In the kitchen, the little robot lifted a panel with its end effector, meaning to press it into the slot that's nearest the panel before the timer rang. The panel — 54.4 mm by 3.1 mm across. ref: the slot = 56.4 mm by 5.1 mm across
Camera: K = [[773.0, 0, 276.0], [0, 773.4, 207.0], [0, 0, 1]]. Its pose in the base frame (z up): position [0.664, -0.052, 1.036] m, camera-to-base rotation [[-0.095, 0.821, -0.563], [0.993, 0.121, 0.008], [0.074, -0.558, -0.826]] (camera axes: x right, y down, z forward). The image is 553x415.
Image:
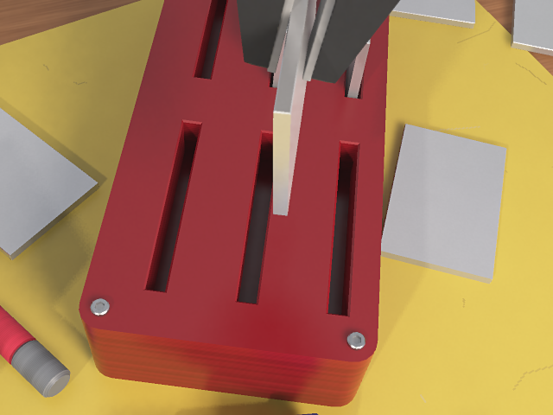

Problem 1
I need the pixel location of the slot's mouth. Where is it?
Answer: (259, 210)

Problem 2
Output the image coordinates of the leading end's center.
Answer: (295, 113)

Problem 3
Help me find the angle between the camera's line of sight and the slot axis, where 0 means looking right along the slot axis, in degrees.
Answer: 33.9°

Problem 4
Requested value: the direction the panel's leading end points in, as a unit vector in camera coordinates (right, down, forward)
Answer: [-0.01, 0.50, 0.87]

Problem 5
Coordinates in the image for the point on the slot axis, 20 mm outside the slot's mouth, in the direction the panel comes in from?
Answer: (264, 167)

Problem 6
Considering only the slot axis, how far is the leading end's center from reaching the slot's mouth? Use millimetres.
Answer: 41.8 mm

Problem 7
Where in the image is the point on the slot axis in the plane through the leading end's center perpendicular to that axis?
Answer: (269, 110)

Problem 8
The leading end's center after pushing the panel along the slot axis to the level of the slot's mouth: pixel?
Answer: (281, 213)

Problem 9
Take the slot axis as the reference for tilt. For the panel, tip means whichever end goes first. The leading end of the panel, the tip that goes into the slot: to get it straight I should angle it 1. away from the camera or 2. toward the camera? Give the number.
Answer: 2

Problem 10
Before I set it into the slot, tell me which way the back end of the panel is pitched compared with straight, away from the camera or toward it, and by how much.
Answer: Toward the camera by 4.7°

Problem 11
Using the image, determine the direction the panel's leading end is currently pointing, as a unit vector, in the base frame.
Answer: [-0.08, 0.06, -0.99]

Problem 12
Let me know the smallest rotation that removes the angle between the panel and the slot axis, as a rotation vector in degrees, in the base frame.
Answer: [-4, -5, 0]

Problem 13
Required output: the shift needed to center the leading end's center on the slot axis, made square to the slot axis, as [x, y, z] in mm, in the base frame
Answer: [0.0, -6.0, 0.0]

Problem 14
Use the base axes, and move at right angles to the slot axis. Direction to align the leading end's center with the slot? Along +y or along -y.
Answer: -y

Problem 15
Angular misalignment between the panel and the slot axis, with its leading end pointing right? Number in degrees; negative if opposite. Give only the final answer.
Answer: +3.5

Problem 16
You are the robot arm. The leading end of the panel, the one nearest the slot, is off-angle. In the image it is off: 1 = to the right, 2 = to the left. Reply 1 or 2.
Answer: 1

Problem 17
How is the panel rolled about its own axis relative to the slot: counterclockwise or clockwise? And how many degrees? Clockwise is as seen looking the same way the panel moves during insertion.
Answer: Clockwise, 1.3°

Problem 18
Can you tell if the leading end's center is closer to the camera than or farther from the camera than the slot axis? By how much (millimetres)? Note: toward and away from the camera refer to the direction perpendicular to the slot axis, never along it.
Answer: 0.0 mm

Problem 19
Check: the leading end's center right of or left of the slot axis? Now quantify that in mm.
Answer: Right, 6.0 mm

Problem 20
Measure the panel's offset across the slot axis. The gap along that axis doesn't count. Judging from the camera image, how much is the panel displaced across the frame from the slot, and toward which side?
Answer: 6.0 mm toward the right
